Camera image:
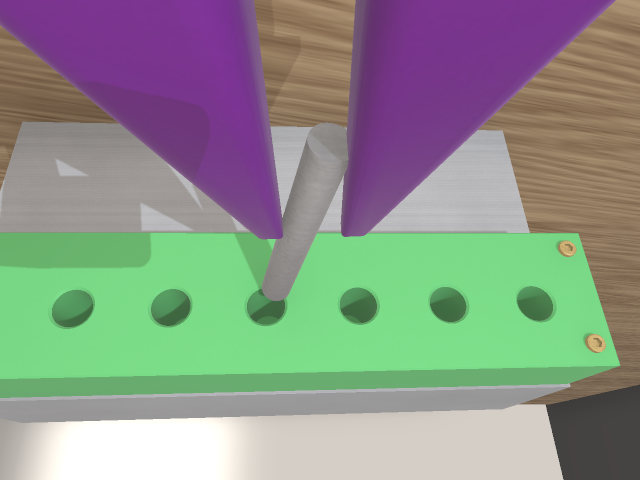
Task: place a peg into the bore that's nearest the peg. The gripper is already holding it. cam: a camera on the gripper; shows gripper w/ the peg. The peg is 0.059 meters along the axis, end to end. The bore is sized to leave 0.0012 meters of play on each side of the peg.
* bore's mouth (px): (266, 305)
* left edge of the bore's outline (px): (246, 306)
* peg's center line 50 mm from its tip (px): (318, 175)
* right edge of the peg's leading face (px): (290, 287)
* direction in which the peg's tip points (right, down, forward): [-0.22, 0.45, 0.87]
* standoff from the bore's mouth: 0.002 m
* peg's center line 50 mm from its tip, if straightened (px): (272, 172)
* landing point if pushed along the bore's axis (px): (276, 289)

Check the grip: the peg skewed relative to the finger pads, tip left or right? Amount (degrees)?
left, 13 degrees

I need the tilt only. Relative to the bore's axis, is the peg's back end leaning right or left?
right

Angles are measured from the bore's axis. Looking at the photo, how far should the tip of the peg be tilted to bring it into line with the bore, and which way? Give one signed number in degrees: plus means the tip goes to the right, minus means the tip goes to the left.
9°

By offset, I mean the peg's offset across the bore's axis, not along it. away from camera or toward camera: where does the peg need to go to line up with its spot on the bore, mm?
toward camera, 4 mm

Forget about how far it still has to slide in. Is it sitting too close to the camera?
No
